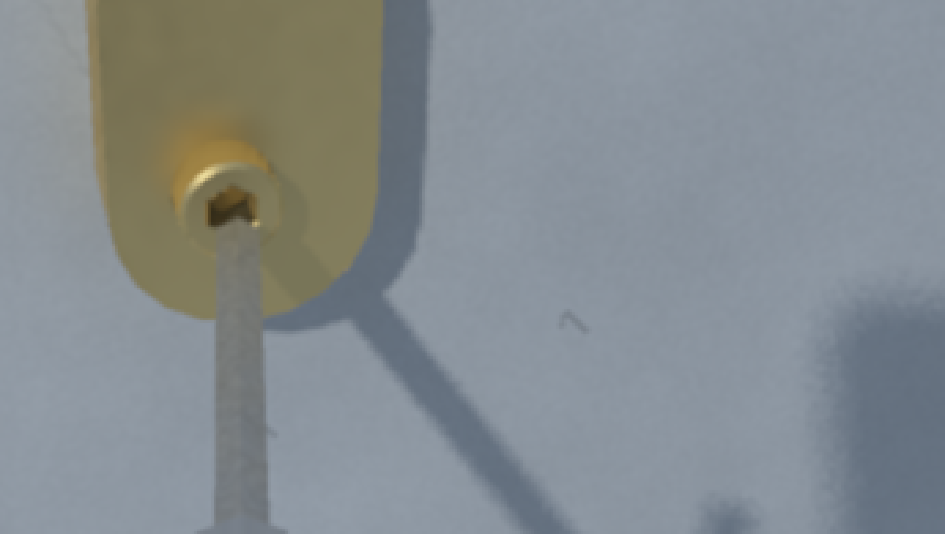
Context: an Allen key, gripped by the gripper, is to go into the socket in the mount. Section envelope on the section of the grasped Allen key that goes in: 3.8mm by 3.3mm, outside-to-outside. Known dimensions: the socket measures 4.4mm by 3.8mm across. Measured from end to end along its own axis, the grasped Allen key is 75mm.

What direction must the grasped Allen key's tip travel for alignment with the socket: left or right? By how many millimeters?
0 mm
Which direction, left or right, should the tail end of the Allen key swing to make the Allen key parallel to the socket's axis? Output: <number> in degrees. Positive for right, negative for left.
9.5
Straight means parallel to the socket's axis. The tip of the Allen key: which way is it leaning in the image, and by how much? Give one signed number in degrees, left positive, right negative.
-9.5°
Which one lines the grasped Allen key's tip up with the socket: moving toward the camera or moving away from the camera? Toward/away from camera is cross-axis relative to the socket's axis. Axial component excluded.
toward
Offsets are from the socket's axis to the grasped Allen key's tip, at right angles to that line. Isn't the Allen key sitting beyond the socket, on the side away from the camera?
Yes
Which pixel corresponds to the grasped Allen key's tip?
[238, 238]
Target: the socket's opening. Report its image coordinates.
[232, 212]
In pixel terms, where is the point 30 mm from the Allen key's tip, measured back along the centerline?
[241, 456]
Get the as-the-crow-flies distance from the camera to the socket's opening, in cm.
14.2 cm
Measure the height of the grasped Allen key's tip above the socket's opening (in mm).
3 mm
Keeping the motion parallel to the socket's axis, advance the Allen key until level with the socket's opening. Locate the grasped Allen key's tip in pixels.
[232, 223]
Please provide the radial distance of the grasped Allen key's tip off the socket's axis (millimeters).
1 mm
